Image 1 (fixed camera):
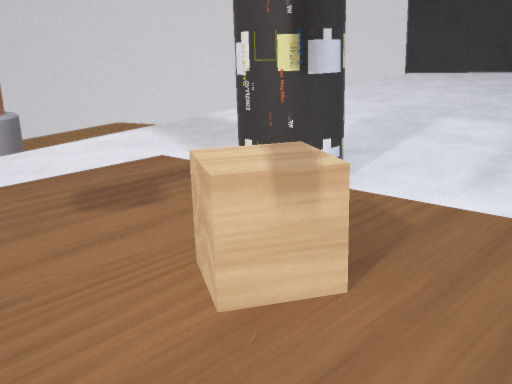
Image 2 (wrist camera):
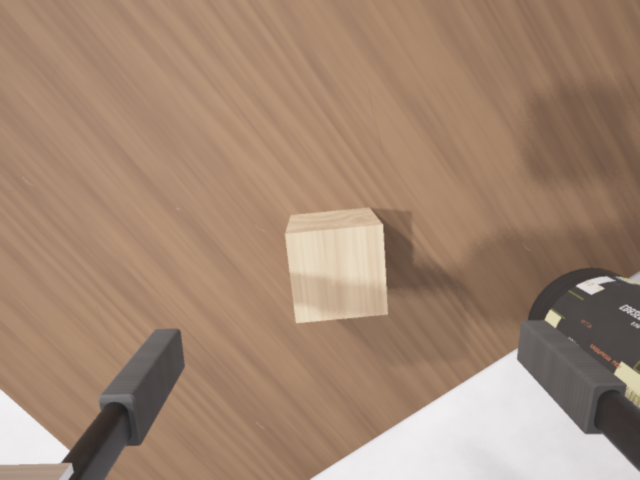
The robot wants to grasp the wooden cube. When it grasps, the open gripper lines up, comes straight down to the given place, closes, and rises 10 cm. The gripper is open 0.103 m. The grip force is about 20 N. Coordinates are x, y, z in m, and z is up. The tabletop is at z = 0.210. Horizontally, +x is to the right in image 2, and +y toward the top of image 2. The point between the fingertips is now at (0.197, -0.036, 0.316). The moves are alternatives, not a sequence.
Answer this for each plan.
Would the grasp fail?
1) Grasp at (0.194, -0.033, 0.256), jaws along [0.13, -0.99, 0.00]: Yes
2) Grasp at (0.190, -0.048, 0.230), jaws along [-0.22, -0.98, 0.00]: No
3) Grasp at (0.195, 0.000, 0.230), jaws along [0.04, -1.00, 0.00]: Yes
